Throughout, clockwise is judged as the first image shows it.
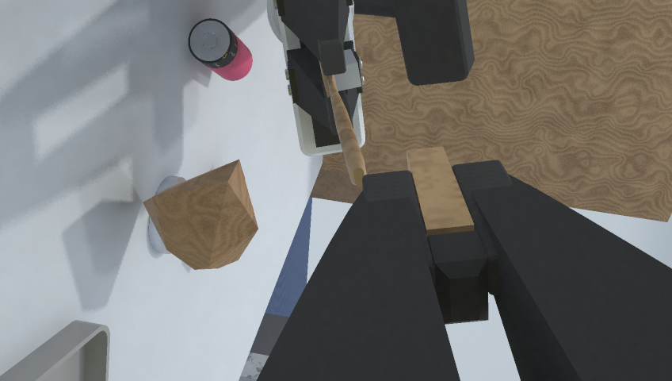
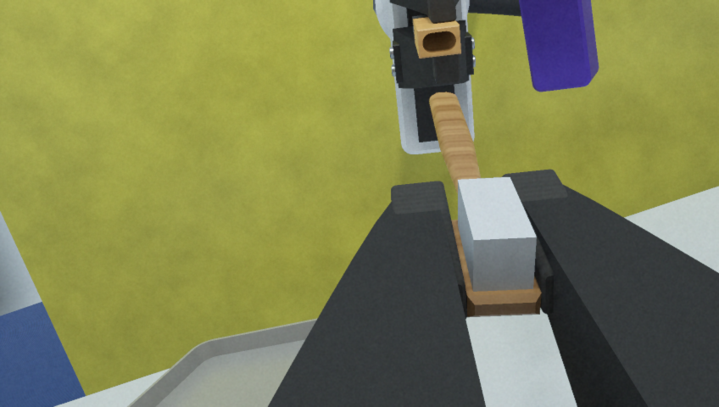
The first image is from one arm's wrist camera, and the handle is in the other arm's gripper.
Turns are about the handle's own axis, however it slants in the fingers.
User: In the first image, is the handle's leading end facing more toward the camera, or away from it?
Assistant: Toward
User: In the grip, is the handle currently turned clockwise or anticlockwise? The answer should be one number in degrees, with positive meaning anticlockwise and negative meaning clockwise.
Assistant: 3
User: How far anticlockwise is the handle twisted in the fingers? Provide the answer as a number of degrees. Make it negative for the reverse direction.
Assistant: 3
